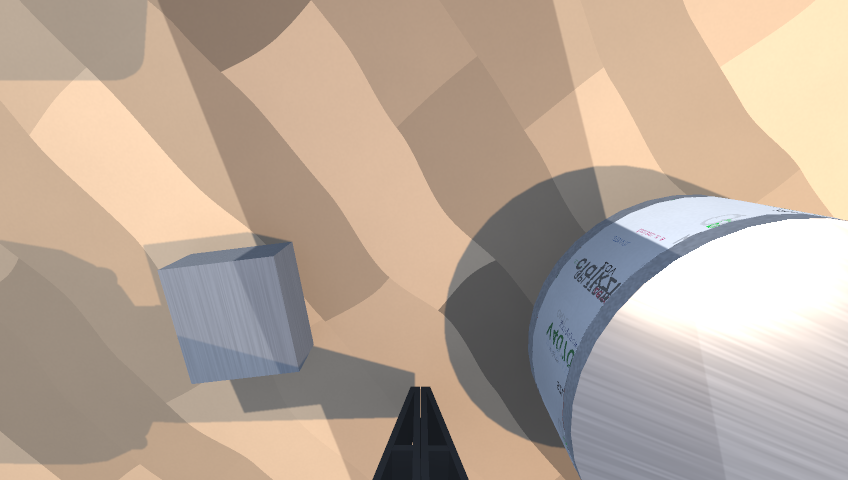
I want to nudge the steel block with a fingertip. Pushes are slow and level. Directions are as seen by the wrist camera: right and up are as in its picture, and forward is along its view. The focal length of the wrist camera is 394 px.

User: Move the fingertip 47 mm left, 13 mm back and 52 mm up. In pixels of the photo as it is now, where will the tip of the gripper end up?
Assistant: [242, 235]

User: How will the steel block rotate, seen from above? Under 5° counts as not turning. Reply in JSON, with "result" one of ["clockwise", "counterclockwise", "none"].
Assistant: {"result": "counterclockwise"}

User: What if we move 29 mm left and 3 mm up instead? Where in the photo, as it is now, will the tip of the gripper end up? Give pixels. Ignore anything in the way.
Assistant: [323, 399]
